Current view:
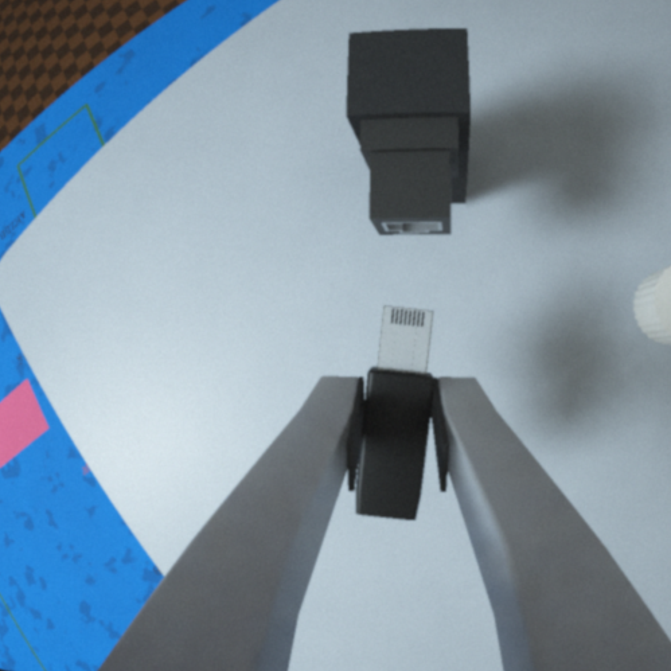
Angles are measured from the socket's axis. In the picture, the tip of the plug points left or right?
right
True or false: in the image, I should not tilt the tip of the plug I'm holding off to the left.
False
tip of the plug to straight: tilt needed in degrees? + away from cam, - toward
+3°
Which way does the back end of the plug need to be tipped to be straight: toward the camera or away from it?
The back end needs to be tipped toward the camera.
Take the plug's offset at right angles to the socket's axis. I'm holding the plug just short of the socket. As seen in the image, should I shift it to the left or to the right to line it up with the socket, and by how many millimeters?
To the right, 1 mm
